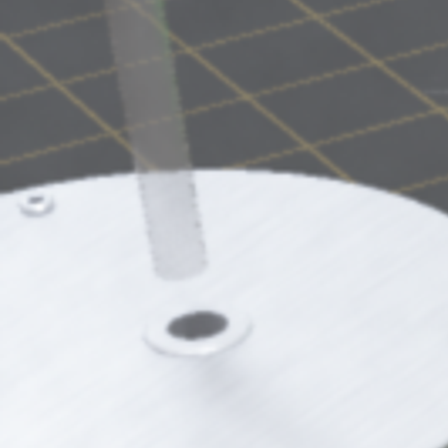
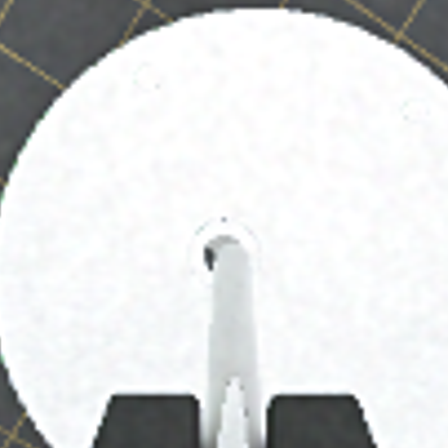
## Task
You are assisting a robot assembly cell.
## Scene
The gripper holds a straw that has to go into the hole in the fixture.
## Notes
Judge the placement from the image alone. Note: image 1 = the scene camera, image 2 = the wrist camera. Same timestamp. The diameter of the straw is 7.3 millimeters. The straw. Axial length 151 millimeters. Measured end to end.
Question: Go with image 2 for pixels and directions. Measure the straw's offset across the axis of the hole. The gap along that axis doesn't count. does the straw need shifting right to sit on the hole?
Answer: no
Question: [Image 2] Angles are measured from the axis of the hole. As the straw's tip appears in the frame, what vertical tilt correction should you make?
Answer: Tip tilted down
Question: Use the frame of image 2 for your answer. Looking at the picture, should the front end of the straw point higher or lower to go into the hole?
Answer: lower
